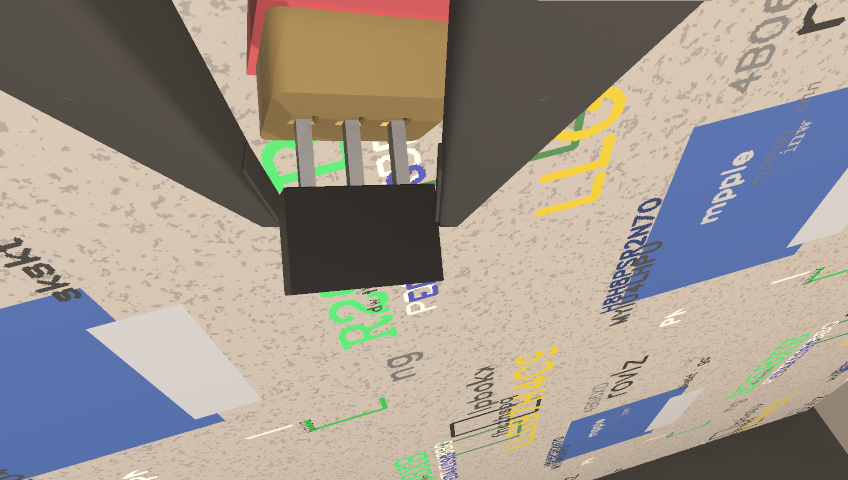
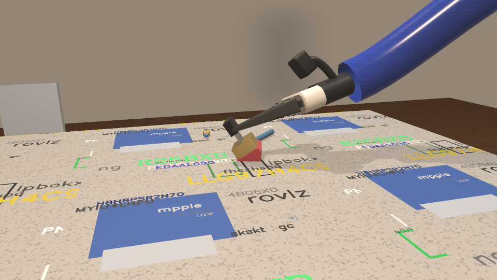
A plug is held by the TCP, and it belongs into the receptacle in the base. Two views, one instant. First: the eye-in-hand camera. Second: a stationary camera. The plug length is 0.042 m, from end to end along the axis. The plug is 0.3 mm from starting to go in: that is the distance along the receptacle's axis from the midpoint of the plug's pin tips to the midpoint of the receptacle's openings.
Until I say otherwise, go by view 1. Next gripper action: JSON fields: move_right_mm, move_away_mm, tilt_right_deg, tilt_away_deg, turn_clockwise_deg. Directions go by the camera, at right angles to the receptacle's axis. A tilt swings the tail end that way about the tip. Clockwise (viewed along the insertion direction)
{"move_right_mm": 0.2, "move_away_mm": 0.1, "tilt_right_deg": 0, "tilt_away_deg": 0, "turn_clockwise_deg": 0}

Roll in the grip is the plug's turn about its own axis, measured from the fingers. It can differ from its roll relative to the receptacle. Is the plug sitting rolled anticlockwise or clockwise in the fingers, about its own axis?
clockwise

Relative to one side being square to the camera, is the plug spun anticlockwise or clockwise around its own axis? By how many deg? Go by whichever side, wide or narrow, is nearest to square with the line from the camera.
clockwise, 15°
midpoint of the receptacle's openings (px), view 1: (351, 121)
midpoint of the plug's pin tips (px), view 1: (350, 122)
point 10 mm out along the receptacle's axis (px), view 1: (354, 160)
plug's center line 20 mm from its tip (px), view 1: (357, 200)
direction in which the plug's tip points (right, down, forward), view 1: [-0.09, -0.99, 0.08]
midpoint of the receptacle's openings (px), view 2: (241, 140)
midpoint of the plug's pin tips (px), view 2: (241, 140)
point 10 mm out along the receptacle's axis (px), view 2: (238, 135)
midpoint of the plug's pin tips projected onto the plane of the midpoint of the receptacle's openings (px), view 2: (241, 140)
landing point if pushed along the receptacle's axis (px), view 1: (350, 121)
